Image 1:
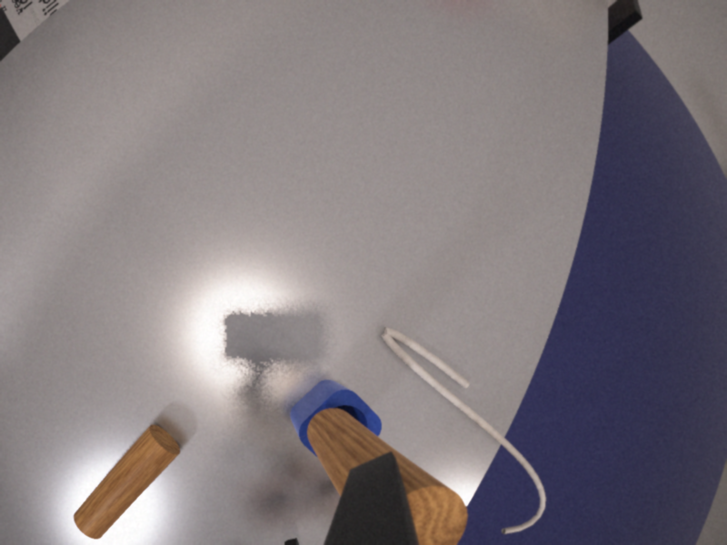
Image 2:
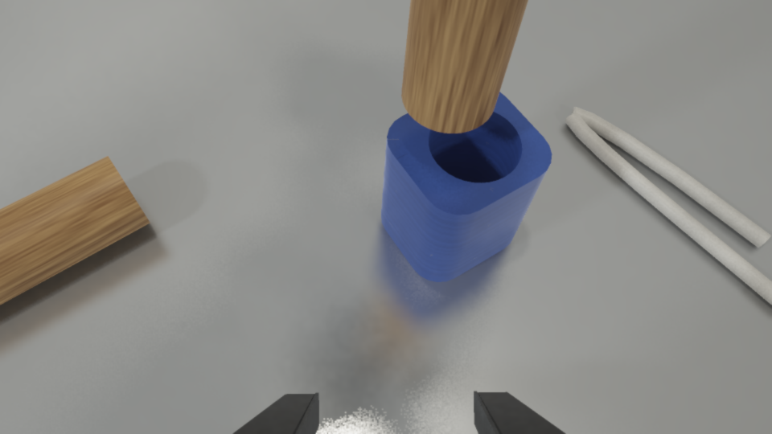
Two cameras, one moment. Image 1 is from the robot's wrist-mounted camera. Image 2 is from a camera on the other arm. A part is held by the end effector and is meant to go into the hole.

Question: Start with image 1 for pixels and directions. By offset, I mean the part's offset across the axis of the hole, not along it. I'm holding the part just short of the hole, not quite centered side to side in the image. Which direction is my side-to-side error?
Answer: Leftward.
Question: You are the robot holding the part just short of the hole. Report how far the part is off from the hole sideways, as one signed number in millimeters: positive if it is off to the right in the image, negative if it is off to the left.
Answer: -11 mm
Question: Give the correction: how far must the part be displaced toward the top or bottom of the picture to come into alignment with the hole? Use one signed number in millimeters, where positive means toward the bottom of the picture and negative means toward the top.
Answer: +3 mm
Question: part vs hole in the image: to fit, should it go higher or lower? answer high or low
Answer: low
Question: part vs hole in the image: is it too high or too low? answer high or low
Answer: high
